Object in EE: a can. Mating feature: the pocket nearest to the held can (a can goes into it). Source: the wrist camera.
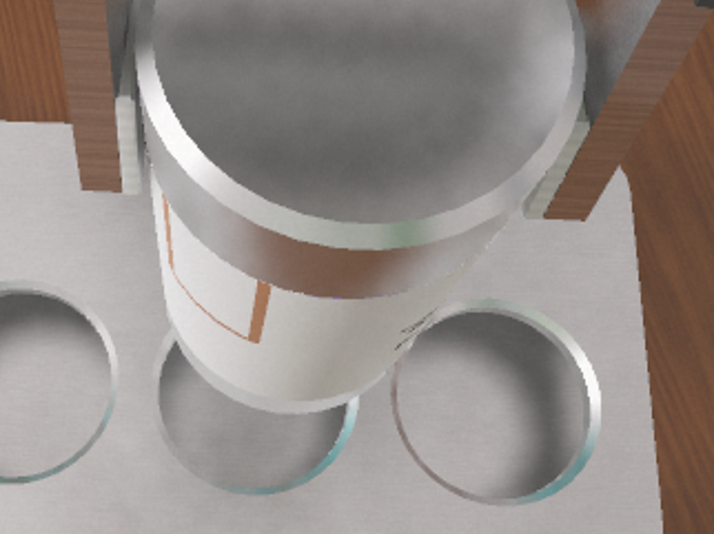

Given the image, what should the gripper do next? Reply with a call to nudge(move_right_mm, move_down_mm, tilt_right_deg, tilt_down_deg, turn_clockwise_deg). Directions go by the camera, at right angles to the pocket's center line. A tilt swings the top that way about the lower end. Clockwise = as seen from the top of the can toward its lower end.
nudge(-2.0, 5.8, 1, 2, 0)
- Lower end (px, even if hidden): [288, 293]
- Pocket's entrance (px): [254, 389]
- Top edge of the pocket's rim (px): [252, 296]
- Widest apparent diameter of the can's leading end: 227 px
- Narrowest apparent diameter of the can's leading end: 213 px
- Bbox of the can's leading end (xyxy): [176, 189, 402, 404]
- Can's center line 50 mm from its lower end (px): [316, 193]
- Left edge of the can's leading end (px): [175, 294]
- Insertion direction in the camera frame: [0.01, 0.29, 0.96]
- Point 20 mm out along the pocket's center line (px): [259, 374]
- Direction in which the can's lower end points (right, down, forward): [0.02, 0.32, 0.95]
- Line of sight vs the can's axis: 18 degrees
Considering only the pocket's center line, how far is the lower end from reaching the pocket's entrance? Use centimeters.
Unclear when looking along the axis: about 5.2 to 8 cm. A look from the side would help.
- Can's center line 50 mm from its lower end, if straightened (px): [322, 201]
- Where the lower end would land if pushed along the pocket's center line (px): [261, 367]
